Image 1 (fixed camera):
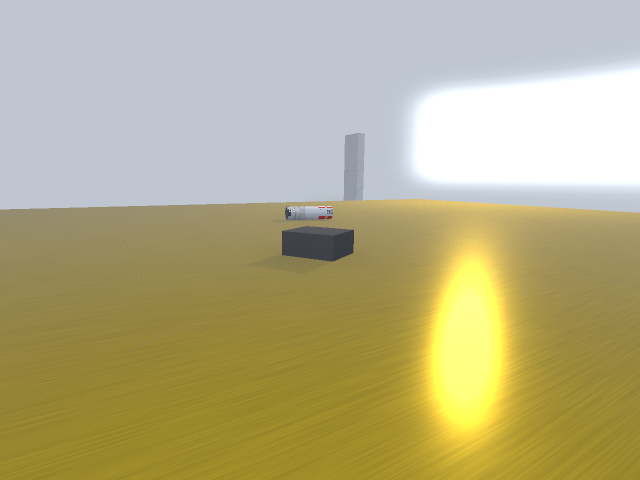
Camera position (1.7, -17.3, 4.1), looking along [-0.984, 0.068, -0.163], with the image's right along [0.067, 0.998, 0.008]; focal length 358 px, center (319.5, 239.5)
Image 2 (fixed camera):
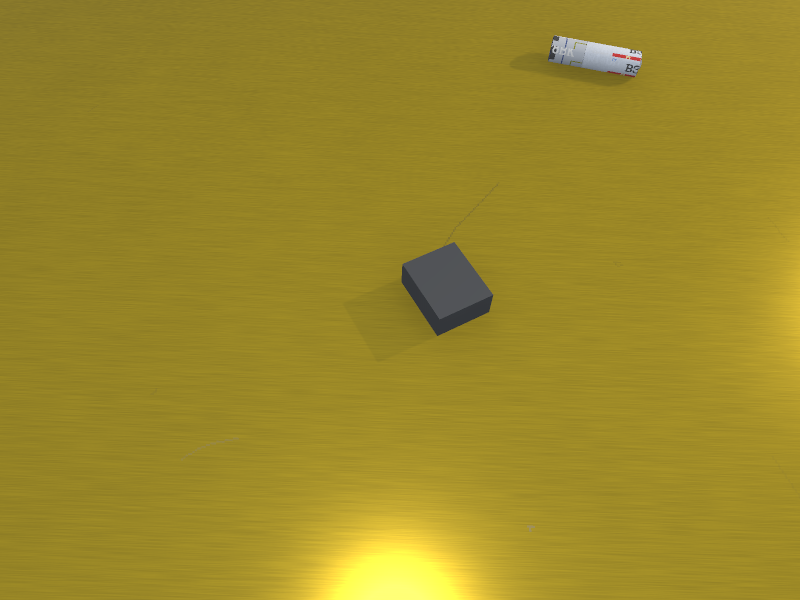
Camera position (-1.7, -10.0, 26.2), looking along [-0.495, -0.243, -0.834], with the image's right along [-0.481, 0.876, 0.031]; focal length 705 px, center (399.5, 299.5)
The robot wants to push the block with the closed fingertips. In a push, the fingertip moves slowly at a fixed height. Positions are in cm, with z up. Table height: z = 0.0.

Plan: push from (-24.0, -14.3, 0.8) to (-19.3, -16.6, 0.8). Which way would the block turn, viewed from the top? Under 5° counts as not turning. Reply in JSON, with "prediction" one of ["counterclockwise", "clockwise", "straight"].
{"prediction": "counterclockwise"}
